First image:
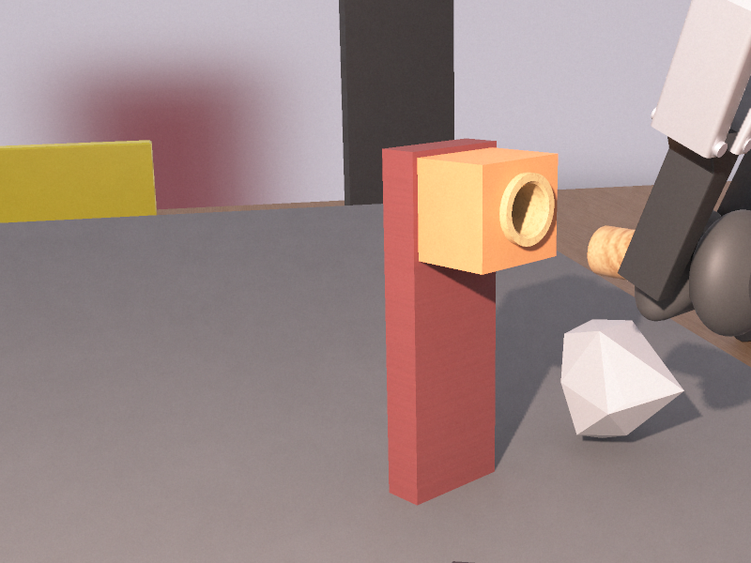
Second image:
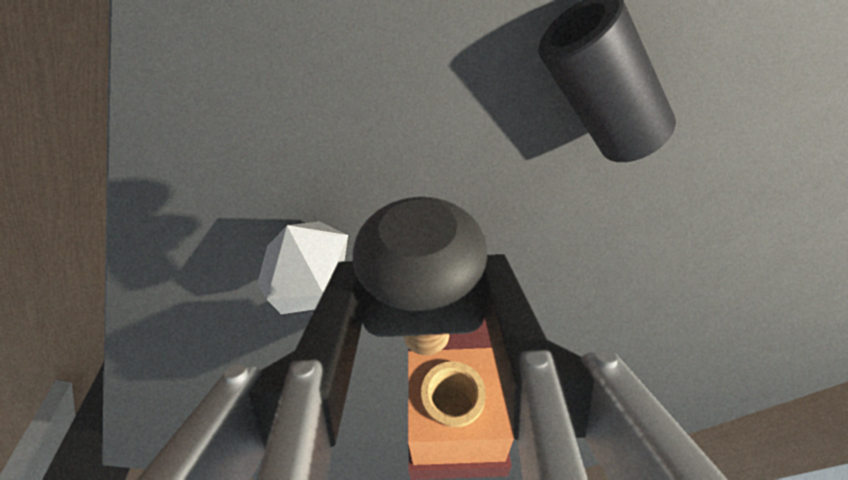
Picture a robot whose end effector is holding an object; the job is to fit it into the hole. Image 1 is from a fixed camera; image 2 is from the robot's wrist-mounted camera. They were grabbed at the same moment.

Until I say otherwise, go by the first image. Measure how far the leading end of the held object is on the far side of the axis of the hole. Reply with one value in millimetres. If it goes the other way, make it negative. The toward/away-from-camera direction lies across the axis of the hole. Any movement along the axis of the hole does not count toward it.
13.4

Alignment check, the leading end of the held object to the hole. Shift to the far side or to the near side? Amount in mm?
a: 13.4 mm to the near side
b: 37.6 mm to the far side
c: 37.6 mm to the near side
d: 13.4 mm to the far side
a

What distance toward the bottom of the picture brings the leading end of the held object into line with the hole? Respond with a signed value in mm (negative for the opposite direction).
-10.7

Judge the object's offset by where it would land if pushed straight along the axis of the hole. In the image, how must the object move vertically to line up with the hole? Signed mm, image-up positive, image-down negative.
+10.7 mm

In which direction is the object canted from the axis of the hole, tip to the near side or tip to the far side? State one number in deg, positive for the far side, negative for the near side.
0.0
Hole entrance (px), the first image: [530, 209]
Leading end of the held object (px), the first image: [601, 250]
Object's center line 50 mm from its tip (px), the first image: [724, 271]
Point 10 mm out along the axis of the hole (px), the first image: [551, 213]
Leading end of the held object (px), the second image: [426, 335]
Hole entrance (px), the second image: [453, 391]
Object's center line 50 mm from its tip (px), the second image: [420, 259]
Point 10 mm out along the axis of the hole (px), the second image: [453, 382]
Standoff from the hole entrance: 25.5 mm
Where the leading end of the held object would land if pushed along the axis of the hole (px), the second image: [428, 363]
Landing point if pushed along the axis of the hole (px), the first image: [547, 240]
